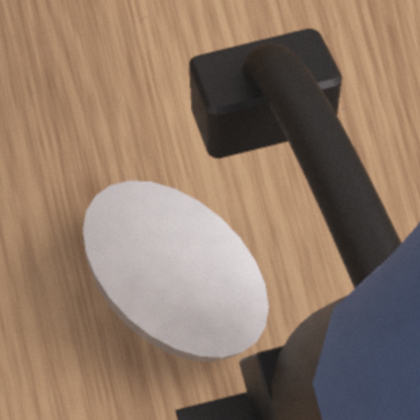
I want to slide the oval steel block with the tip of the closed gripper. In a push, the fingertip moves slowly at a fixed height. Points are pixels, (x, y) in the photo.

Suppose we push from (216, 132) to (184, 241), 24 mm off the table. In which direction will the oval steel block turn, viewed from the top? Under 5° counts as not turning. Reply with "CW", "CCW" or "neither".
neither
